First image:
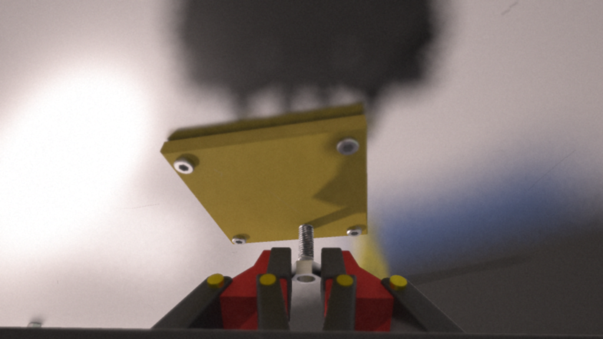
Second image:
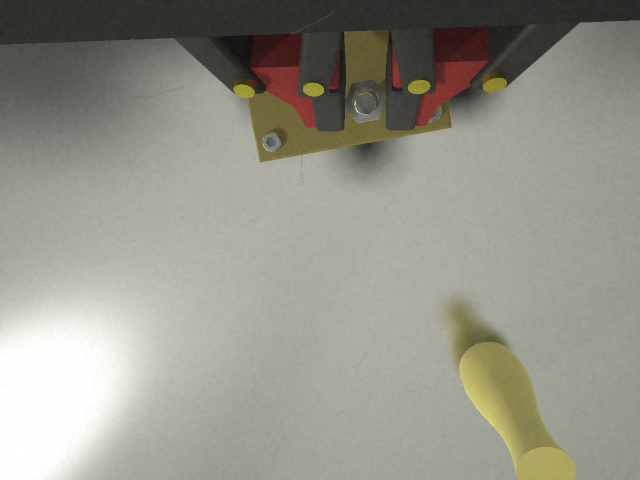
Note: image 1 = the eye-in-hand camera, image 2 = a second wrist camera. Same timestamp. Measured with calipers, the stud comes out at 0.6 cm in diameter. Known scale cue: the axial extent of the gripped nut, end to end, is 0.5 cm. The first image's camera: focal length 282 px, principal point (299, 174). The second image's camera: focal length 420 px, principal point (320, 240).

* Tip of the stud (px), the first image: (306, 260)
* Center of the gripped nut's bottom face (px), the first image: (306, 265)
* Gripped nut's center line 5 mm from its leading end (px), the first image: (306, 278)
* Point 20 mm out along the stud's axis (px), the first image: (306, 319)
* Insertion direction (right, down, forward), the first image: [0.02, -0.76, 0.65]
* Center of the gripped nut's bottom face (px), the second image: (365, 103)
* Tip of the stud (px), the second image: (365, 103)
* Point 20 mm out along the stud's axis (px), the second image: (365, 95)
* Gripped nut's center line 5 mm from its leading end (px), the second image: (365, 101)
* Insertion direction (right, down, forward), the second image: [0.10, -0.22, 0.97]
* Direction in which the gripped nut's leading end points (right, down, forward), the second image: [0.10, -0.22, 0.97]
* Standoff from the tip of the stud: 1.9 mm
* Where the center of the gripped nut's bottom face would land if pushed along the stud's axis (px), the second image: (365, 103)
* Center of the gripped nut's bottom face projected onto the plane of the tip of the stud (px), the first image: (306, 260)
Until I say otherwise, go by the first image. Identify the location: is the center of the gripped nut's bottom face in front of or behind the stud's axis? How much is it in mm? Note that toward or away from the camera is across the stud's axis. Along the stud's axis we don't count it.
0.0 mm
